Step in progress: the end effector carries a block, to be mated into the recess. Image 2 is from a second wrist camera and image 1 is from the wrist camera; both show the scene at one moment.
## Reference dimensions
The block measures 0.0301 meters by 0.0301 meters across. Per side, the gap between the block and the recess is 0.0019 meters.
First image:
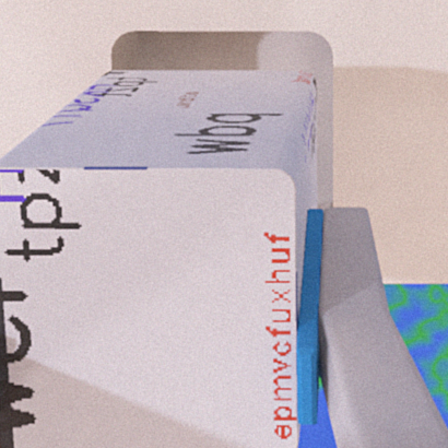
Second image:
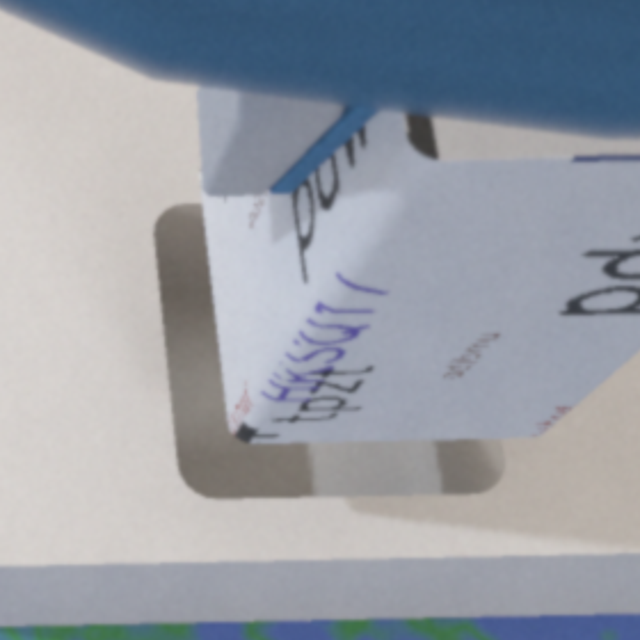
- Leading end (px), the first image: (211, 175)
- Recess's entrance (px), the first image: (224, 140)
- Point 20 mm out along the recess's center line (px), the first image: (208, 171)
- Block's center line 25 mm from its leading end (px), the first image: (186, 226)
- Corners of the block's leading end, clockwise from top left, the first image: (99, 70), (316, 70), (317, 276), (110, 275)
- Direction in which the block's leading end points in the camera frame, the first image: [0.01, -0.25, 0.97]
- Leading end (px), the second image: (368, 293)
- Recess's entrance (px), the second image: (323, 343)
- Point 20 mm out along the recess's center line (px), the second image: (377, 265)
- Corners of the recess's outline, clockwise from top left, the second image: (150, 204), (456, 198), (511, 493), (180, 500)
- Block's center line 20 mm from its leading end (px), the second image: (432, 200)
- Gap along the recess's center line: 16.6 mm
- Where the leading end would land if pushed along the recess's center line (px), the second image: (324, 355)
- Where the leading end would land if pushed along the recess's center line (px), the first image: (223, 148)
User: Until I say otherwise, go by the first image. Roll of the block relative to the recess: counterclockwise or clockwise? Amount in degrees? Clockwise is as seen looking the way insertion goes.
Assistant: 0°
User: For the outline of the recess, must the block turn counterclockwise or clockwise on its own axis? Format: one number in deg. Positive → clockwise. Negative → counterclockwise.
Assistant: 0
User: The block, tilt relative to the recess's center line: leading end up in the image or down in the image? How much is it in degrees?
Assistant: 0°
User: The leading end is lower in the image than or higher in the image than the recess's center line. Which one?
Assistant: Lower
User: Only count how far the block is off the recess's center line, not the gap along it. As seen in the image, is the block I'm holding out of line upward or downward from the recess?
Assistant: downward
